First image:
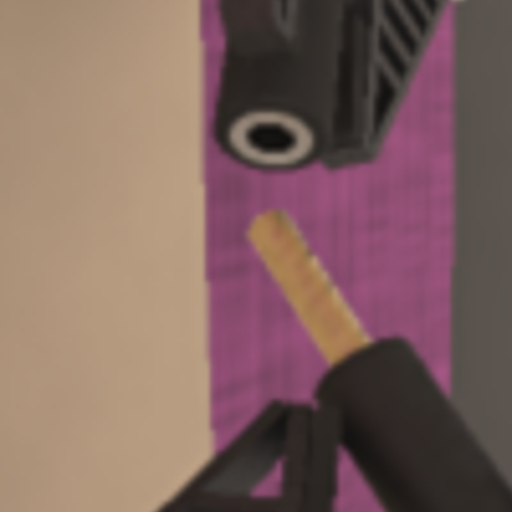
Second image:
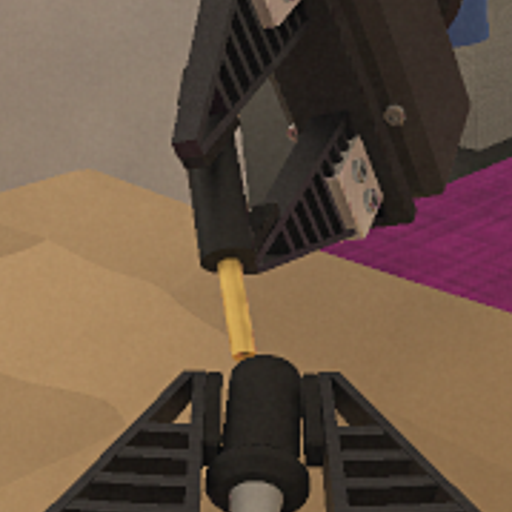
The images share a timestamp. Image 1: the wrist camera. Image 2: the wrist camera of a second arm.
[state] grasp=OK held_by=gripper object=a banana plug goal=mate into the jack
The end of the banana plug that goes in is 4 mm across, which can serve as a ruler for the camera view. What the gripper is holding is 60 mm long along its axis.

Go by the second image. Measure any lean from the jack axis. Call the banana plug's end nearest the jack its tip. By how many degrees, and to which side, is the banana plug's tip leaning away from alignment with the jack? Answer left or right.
14 degrees, right
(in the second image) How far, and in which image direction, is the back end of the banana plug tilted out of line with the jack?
14° to the left
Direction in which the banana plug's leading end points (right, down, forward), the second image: [0.15, 0.77, -0.62]
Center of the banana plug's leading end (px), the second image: (244, 359)
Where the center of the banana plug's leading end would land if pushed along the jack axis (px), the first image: (271, 164)
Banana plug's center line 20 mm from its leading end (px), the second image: (226, 250)
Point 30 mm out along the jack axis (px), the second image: (273, 269)
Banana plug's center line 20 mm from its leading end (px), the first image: (375, 391)
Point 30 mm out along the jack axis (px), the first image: (238, 428)
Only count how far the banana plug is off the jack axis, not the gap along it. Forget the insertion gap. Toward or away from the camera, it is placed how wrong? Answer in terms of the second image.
Too far away from the camera
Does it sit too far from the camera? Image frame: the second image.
Yes.
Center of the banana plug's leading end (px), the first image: (265, 220)
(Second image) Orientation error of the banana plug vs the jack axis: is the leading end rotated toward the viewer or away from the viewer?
Away
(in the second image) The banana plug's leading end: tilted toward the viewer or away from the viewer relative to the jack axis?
Away
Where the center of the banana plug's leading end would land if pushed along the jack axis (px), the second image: (241, 386)
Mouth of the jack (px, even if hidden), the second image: (265, 379)
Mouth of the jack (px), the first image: (271, 138)
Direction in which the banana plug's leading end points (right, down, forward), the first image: [-0.51, -0.60, 0.61]
